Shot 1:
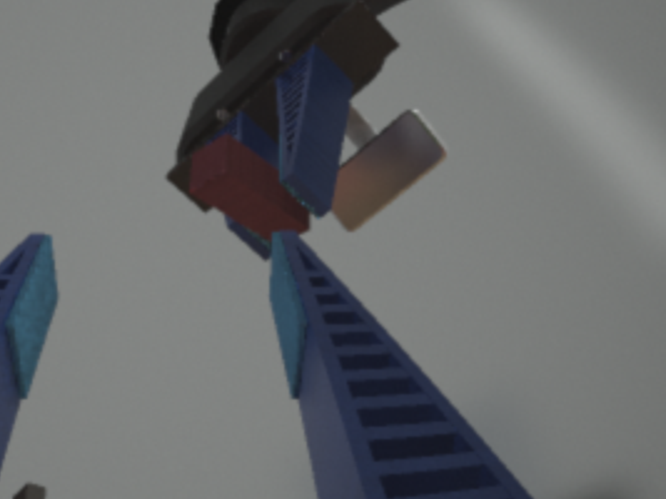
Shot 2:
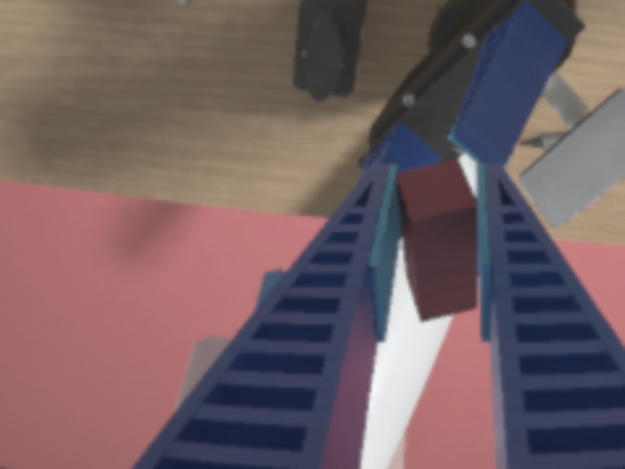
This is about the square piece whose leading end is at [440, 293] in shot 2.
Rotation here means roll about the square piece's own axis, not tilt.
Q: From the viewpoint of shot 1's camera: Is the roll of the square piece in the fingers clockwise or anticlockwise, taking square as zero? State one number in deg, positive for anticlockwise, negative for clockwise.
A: -16.7
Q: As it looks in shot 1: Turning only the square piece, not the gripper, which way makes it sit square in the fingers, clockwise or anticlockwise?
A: anticlockwise
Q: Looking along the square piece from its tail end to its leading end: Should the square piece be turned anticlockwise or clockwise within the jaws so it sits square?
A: clockwise
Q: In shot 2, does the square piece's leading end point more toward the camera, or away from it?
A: away
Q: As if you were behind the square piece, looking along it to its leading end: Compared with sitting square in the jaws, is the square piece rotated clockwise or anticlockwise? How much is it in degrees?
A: 16.7° anticlockwise
